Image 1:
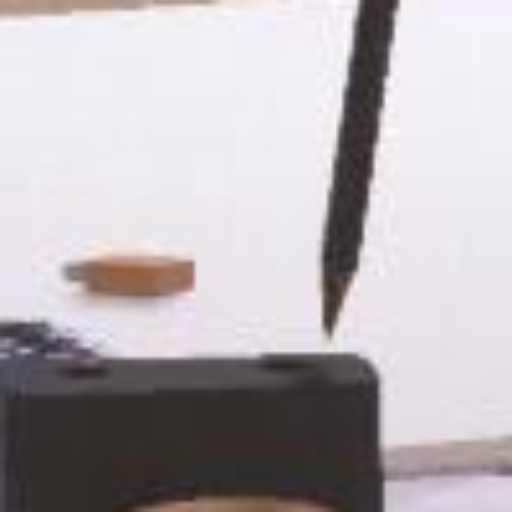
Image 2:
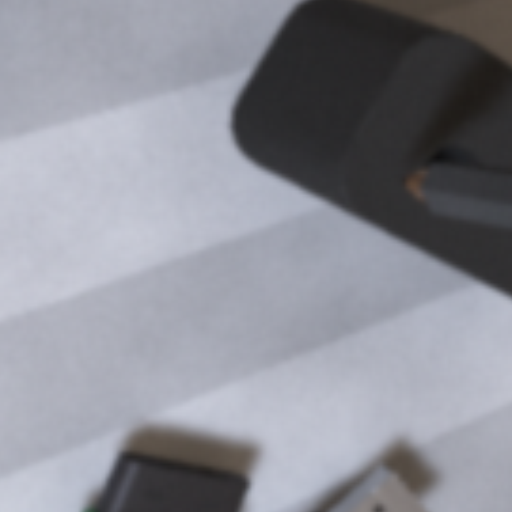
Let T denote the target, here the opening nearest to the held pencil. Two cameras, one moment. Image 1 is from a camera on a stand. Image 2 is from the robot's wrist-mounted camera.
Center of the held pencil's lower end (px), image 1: x=326, y=341
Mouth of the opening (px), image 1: x=284, y=365
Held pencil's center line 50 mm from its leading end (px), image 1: x=369, y=56
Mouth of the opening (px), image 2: x=452, y=177
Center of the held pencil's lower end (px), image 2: x=404, y=181
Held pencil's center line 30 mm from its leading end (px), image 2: x=504, y=197
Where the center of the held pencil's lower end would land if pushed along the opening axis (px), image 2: x=393, y=176
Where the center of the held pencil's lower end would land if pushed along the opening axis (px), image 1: x=326, y=359
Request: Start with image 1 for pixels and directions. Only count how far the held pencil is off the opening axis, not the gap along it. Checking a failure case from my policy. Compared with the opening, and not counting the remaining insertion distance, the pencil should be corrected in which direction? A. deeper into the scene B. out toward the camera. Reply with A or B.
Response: B
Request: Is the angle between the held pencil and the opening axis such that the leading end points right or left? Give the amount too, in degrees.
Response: Left, 8.9°
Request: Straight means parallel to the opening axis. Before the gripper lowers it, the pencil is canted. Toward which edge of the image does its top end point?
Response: Right
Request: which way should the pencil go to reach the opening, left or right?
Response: left
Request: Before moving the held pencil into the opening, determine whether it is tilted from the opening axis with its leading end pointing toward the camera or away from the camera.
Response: Away
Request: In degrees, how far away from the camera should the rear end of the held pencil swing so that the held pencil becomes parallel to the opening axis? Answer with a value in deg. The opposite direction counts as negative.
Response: 5.1
